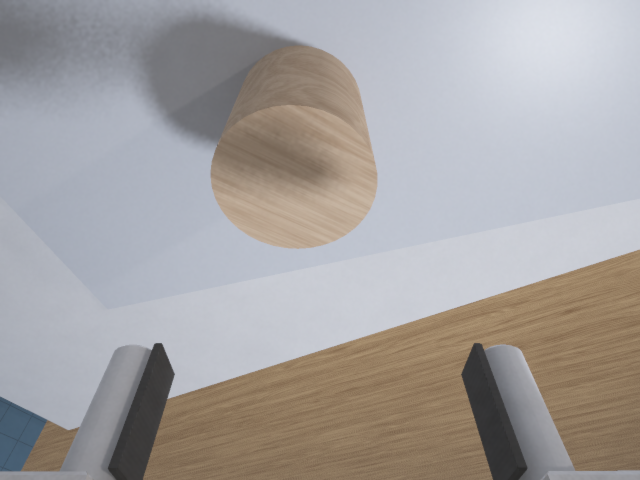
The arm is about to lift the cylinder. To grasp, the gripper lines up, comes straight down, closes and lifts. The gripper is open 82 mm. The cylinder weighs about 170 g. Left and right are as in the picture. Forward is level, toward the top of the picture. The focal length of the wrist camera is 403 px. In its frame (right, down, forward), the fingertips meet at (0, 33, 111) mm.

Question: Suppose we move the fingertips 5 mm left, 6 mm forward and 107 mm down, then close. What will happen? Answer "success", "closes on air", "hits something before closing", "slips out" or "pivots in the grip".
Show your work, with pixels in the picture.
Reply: Open fingertips: (220, 153) and (395, 153)
Their height above the table: 46 mm
Way in: clear.
The fingers overlap it by 31 mm from their tips.
Width at the pads: 66 mm
Once gripped, the pads press on it head-on.
Weight: about 170 g
Center of mass: (298, 142), 2 mm horizontally from the middle of where it's gripped
The pads can hold that.
Answer: success
